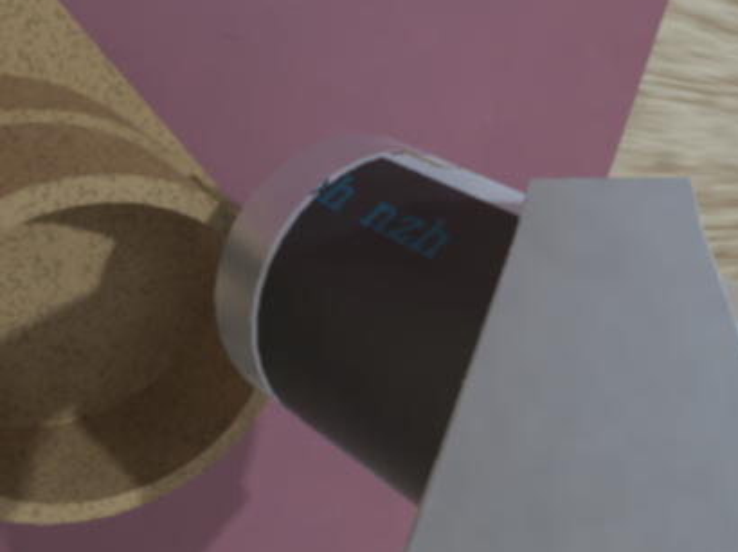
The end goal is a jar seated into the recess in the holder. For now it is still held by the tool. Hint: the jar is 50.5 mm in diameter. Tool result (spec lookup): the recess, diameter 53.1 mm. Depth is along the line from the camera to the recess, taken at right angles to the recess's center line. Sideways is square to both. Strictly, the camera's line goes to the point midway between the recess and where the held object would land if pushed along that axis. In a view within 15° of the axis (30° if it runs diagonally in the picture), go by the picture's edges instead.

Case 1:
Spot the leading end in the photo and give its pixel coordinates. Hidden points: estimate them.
[341, 271]

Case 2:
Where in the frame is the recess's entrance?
[112, 361]

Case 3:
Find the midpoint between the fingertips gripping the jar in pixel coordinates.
[610, 378]

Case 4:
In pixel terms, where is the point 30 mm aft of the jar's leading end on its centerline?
[455, 335]

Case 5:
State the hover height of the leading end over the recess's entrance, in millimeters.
4.6 mm

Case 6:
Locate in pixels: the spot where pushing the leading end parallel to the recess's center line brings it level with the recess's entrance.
[328, 261]

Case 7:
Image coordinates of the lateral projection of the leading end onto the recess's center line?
[123, 374]

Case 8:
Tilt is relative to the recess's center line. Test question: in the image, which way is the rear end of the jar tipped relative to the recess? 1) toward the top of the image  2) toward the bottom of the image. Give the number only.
1

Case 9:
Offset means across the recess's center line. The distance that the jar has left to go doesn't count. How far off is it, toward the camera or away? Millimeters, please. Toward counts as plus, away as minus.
-15.6 mm

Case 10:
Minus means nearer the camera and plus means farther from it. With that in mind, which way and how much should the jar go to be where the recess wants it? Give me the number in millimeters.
-15.6 mm

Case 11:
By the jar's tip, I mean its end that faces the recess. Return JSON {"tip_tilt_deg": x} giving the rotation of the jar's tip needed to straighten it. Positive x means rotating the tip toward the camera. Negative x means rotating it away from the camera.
{"tip_tilt_deg": -2}

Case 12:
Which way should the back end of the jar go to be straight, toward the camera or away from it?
Toward the camera, by 2°.

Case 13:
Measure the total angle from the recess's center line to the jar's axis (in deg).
5°
